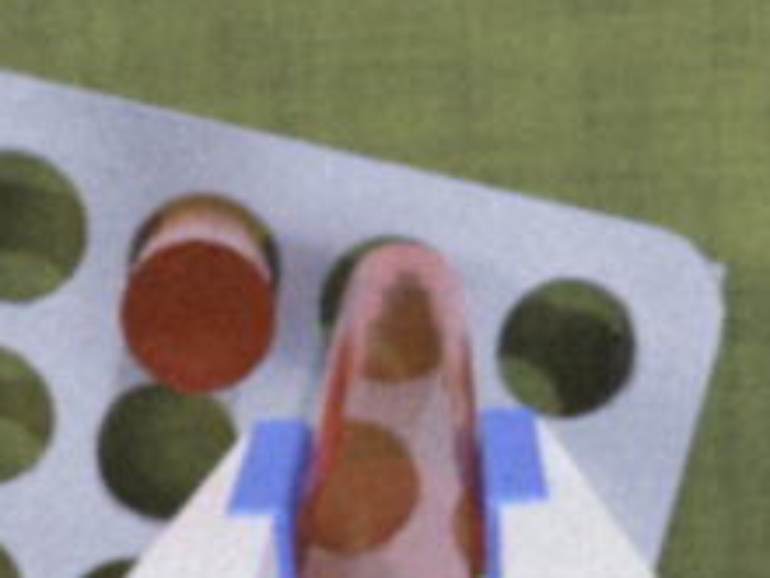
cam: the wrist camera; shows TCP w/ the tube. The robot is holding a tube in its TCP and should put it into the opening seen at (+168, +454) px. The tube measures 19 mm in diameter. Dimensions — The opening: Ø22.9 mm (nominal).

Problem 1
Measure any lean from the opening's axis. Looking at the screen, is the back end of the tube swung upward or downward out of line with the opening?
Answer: downward

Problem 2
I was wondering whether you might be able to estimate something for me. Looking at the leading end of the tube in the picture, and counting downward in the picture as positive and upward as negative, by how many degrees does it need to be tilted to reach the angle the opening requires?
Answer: +8°

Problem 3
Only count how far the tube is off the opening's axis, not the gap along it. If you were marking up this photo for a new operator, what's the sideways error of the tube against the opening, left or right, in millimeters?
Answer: Right, 37 mm

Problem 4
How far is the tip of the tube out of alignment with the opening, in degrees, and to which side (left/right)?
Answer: 8 degrees, right

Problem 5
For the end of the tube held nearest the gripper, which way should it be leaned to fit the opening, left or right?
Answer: right

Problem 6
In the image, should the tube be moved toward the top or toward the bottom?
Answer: Bottom

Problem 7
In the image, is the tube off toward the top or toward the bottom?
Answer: Top
